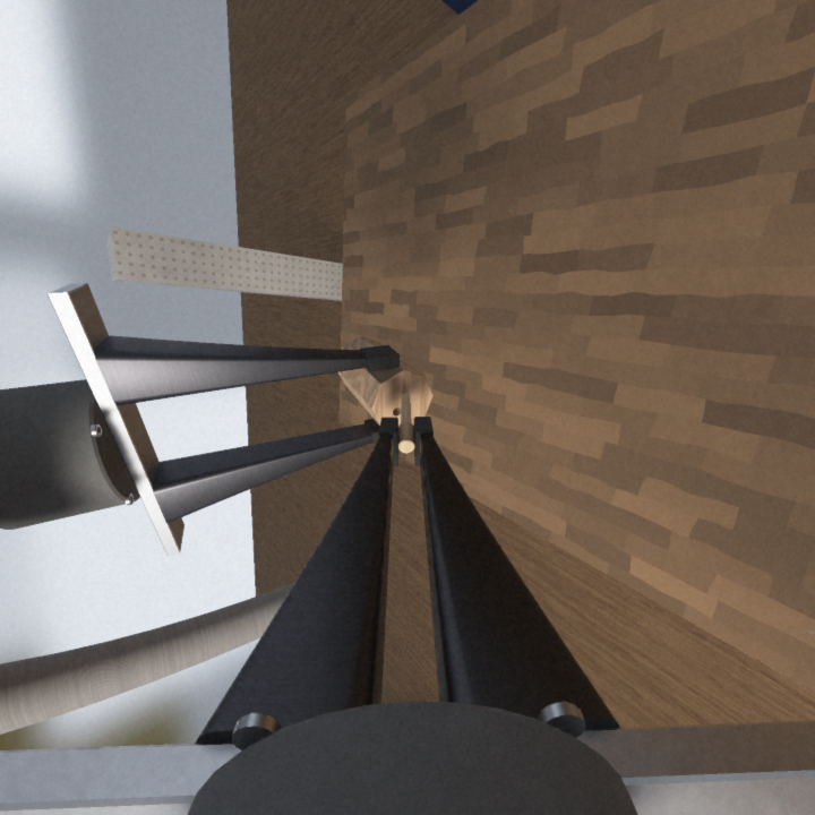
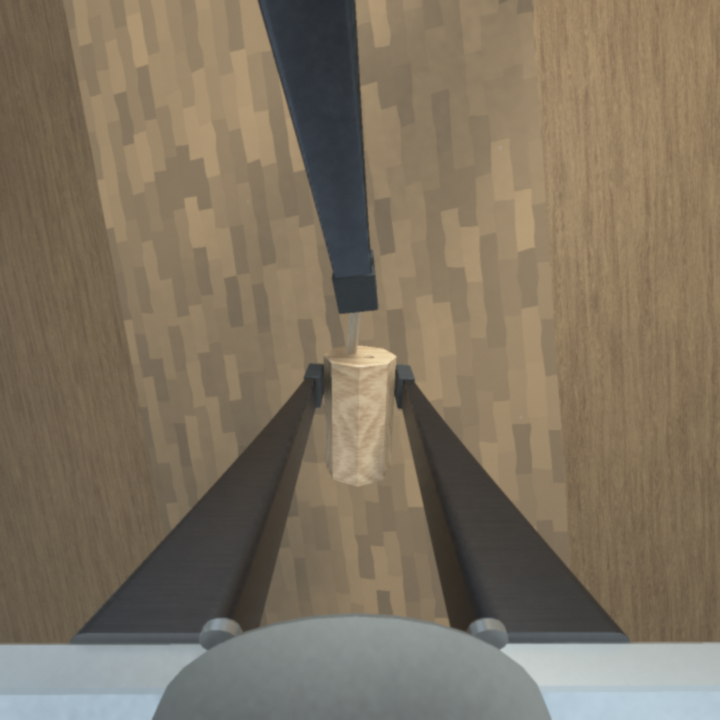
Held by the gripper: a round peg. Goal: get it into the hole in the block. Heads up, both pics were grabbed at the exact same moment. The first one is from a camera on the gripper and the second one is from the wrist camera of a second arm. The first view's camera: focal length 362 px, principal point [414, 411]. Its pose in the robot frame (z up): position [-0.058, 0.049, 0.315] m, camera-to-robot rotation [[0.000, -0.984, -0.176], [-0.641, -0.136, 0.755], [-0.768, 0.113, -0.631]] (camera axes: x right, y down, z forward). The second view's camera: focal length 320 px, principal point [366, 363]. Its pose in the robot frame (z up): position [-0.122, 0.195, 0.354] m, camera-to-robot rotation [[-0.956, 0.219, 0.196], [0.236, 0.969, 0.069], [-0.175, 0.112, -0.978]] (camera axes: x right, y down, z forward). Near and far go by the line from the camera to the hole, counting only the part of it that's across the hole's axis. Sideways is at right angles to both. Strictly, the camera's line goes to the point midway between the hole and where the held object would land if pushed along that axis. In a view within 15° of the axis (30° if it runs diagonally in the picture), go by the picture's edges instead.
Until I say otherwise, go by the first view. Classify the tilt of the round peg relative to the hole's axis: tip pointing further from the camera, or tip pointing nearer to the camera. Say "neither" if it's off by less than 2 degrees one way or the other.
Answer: Further
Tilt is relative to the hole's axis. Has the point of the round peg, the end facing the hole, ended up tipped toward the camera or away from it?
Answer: Away from it
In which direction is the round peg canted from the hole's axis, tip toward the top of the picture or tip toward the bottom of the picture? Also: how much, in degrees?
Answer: Up, 22 degrees
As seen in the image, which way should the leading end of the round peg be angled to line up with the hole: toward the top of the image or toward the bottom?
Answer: bottom
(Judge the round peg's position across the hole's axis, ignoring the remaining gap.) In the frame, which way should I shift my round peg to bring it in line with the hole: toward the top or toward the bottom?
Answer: bottom
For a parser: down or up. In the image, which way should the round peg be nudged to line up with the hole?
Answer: down
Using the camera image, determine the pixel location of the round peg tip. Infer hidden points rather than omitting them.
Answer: [405, 396]
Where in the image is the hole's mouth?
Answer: [396, 411]
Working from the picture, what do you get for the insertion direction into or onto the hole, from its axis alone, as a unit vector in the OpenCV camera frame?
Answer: [-0.47, -0.43, 0.77]
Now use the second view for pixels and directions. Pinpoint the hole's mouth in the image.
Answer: [369, 357]
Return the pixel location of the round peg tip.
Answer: [352, 352]
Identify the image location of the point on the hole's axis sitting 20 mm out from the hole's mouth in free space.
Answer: [370, 316]
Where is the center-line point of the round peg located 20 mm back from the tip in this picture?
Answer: [354, 320]
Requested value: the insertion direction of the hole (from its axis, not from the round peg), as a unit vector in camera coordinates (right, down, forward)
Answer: [-0.02, 0.95, 0.30]
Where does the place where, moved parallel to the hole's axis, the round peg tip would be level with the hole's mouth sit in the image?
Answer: [352, 354]
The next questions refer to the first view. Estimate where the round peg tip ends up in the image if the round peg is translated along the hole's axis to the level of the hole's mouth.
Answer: [404, 396]
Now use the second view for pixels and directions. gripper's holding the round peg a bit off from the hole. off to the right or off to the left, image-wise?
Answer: to the left
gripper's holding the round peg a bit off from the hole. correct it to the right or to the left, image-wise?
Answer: to the right
